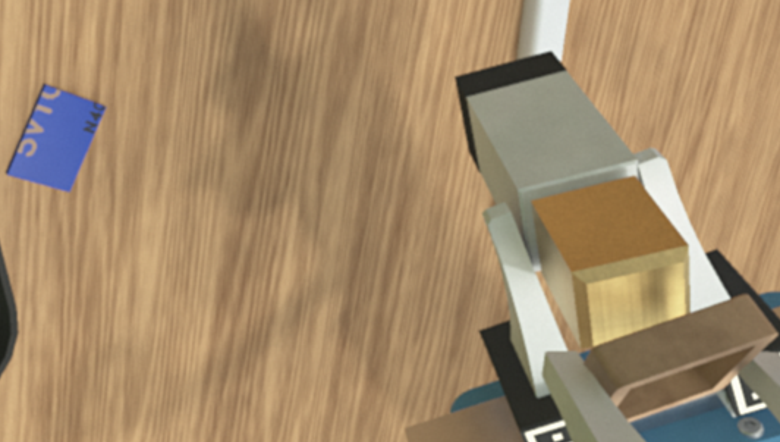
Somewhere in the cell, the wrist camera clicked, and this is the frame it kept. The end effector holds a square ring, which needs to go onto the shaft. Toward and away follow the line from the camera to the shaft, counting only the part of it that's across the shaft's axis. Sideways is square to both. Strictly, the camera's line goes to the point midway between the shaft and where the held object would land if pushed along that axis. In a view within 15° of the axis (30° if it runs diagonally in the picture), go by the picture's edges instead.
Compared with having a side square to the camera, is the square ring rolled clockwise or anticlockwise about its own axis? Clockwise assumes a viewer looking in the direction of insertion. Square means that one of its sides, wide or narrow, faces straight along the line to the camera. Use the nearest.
Clockwise
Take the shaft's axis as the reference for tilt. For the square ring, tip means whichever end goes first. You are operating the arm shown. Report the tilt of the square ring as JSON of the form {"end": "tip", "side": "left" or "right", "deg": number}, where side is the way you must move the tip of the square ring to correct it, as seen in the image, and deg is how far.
{"end": "tip", "side": "right", "deg": 2}
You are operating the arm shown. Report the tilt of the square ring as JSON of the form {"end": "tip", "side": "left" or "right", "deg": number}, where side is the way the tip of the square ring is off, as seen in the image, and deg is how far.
{"end": "tip", "side": "left", "deg": 2}
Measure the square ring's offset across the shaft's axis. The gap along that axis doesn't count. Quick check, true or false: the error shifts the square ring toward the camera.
True
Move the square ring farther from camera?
Yes
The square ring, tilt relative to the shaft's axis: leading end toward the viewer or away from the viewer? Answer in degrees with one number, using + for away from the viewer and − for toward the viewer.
-24
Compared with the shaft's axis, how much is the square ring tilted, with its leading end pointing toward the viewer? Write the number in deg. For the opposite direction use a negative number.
24
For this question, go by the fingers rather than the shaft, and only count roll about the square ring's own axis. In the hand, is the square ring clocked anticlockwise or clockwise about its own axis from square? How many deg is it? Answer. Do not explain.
9° anticlockwise
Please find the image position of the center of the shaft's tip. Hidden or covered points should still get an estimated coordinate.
[637, 306]
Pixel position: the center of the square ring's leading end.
[648, 349]
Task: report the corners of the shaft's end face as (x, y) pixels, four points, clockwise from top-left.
[586, 284], [683, 262], [685, 327], [593, 347]
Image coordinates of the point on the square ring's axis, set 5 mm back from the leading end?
[665, 376]
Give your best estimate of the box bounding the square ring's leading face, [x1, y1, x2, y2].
[560, 291, 750, 400]
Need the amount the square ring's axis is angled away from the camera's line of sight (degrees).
78
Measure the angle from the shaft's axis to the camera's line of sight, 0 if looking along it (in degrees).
51
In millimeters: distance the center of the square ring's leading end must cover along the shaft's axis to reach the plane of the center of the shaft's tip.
13.6 mm
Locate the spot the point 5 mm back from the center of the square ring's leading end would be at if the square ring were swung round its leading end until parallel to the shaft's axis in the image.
[662, 371]
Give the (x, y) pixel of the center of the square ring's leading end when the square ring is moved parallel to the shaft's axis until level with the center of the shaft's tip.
[615, 296]
